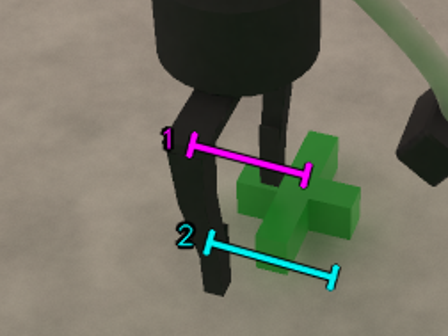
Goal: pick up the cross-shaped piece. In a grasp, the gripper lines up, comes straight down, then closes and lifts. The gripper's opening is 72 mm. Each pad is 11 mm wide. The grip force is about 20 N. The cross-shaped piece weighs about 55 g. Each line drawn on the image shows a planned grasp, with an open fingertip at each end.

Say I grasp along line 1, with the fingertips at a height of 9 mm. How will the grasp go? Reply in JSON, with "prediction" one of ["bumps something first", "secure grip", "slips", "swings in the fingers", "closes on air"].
{"prediction": "bumps something first"}
